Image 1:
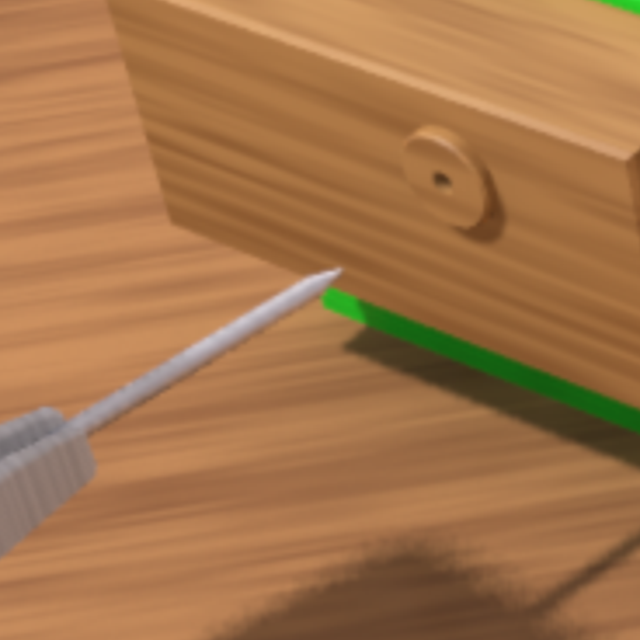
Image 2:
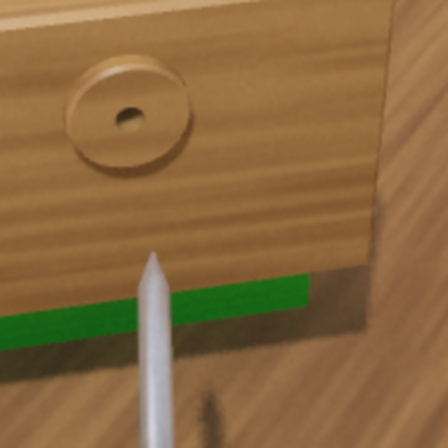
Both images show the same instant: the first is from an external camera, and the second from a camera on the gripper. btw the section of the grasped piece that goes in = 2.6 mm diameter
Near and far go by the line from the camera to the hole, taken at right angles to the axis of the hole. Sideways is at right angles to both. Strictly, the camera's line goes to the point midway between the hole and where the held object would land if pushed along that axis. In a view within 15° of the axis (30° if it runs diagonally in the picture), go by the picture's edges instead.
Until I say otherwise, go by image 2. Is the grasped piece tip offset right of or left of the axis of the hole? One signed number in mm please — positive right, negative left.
-1.7

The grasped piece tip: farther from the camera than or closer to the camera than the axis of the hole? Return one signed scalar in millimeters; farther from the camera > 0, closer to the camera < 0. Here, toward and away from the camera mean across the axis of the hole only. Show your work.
Image 2: tip at [153, 253], hole at [129, 119]
Image 1: tip at [342, 270], hole at [442, 182]
Let g be the gap along the axis, d the offset away from image 2's camera, and s the offset to the right in image 2
s ≈ -1.7 mm
In image 2 it looks 11.3 mm out along the axis: 0.65 g + 0.76 d + 0.01 s = 11.3
In image 1 it looks 0.5 mm across the axis (down is positive): 0.87 d + 0.5 s = 0.5
Solving: g = 15.6 mm, d = 1.6 mm
=> +1.6

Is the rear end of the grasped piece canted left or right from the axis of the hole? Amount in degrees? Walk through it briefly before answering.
Tip at [153, 253]
10 mm back along its center line: [155, 349]
If it were straight, that would be at [181, 347]
The difference has a component of 25.9 px left
At about 12.7 px/mm, that's 25.9 / 12.7 = 2.0 mm
Its rear end leans asin(2.0 / 10) = 12° that way, so its tip points right
=> left, 12°

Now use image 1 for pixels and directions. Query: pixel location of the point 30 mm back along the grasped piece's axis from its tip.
[109, 410]

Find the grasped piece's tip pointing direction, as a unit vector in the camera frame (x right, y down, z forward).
[0.71, -0.49, 0.51]

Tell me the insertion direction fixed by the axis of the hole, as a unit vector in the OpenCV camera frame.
[0.55, -0.55, 0.63]

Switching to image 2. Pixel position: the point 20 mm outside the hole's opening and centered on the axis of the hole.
[180, 273]

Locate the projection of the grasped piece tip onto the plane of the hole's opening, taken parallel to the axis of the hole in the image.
[116, 136]

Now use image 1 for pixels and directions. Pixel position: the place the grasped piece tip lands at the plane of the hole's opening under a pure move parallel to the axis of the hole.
[436, 193]
